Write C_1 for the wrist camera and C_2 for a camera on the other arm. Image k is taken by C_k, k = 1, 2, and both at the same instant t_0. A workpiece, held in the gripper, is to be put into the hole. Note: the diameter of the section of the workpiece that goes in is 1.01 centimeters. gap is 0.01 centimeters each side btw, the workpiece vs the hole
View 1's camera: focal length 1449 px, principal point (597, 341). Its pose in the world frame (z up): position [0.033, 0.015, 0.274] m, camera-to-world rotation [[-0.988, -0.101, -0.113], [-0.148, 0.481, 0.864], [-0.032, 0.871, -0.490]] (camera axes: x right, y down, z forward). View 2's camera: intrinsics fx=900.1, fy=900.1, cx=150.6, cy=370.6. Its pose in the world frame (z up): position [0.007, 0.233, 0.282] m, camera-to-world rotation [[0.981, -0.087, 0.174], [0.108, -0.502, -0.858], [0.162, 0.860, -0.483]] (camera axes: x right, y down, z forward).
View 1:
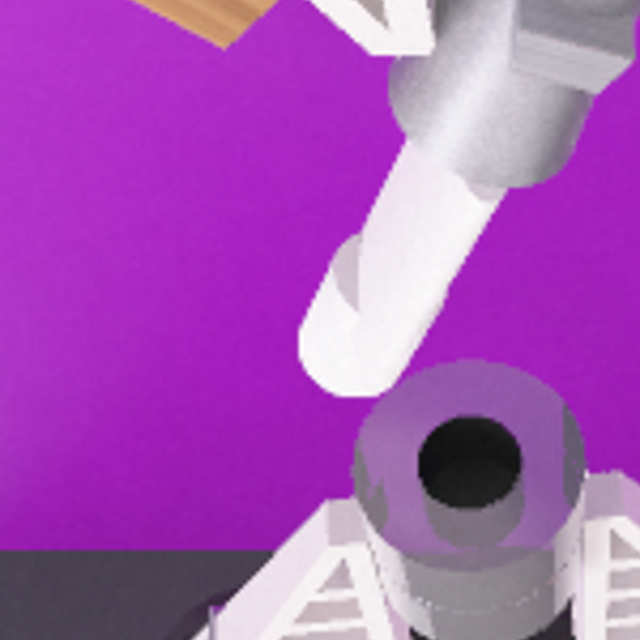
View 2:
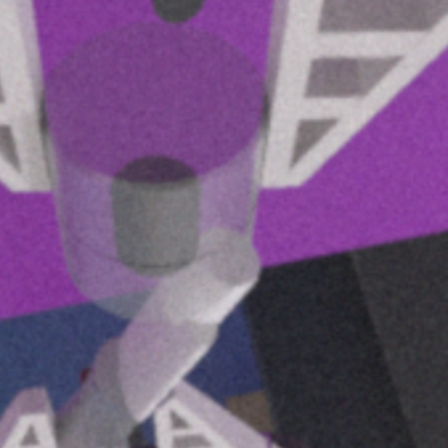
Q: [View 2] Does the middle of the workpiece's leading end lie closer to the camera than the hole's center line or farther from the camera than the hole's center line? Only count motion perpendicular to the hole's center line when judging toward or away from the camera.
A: farther
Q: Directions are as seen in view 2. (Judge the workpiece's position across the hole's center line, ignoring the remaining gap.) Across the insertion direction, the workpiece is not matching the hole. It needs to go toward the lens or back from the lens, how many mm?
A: Toward the lens, 7.3 mm.
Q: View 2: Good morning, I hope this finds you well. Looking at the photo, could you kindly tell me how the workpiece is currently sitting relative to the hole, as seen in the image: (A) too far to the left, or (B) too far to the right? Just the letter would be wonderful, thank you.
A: B
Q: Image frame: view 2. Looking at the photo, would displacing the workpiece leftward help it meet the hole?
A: Yes
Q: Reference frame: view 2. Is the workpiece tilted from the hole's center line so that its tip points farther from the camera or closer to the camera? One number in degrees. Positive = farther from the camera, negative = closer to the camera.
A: 2
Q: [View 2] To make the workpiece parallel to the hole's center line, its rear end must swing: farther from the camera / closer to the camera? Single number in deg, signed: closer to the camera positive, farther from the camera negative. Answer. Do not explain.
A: -2
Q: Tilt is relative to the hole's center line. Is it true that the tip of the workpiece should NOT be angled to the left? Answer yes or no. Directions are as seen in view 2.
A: no
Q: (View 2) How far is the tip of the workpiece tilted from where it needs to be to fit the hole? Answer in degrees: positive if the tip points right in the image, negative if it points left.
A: +22°
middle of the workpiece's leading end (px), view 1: (350, 352)
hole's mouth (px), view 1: (469, 462)
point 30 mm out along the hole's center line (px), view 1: (449, 302)
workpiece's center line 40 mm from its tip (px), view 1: (499, 77)
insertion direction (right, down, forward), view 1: [-0.02, 0.50, 0.87]
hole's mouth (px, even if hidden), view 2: (156, 242)
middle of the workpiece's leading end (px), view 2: (228, 256)
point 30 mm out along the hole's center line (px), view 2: (158, 361)
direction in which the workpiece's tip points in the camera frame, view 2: [0.37, -0.44, -0.82]
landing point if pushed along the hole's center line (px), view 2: (234, 199)
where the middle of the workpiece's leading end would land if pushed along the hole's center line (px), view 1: (365, 412)
